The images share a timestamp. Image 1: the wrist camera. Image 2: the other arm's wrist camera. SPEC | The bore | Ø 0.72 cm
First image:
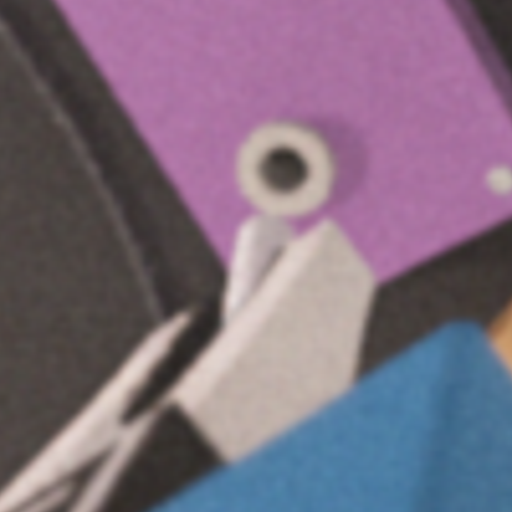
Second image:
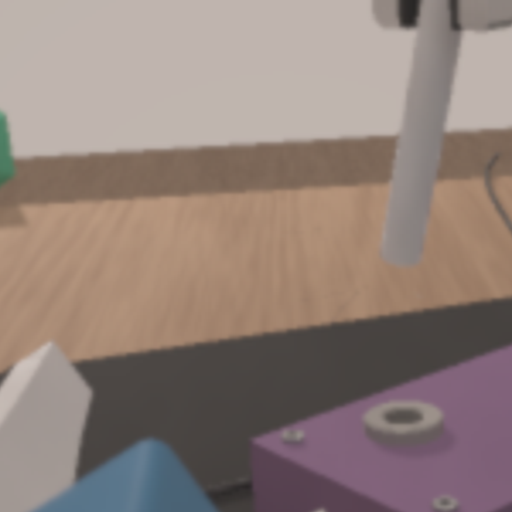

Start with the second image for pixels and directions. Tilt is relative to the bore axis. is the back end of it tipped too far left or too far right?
right
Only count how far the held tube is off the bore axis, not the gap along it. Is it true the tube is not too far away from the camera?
Yes
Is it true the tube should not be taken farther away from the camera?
No
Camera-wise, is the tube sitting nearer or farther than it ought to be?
nearer
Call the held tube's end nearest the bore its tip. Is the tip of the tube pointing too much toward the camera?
No
